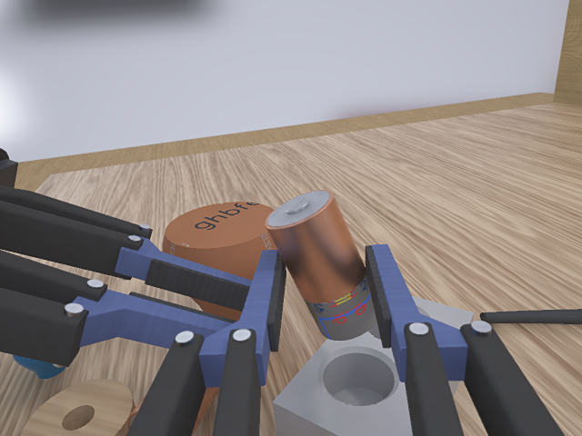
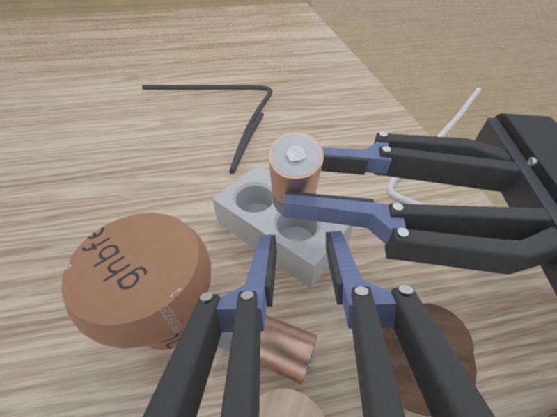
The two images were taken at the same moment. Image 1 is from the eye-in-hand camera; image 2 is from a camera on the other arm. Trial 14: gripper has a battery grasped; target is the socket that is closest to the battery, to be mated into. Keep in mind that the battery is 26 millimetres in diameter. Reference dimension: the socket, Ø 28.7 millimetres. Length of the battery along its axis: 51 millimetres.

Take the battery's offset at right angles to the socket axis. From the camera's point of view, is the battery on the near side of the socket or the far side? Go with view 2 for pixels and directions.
The near side.

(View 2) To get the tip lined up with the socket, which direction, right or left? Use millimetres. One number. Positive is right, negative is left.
+3.7

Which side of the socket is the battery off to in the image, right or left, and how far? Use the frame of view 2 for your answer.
Left, 3.7 mm

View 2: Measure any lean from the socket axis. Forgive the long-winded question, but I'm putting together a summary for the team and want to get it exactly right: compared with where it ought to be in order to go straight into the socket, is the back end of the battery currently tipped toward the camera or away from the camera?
Toward

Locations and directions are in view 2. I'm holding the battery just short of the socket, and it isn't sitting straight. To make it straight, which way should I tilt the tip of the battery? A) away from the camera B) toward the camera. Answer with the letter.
B
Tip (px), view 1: (350, 317)
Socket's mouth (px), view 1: (358, 373)
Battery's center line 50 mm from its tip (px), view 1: (298, 207)
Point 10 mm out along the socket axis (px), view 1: (357, 354)
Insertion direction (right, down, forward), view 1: [0.08, 0.92, 0.39]
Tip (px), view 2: (293, 198)
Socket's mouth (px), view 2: (297, 222)
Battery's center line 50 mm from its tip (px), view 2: (295, 154)
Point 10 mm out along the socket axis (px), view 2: (298, 213)
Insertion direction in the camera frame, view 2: [-0.01, 0.67, 0.75]
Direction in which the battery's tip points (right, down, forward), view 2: [0.03, 0.38, 0.93]
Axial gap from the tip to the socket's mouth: 25.2 mm
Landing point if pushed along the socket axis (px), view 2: (291, 224)
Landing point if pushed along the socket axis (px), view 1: (351, 367)
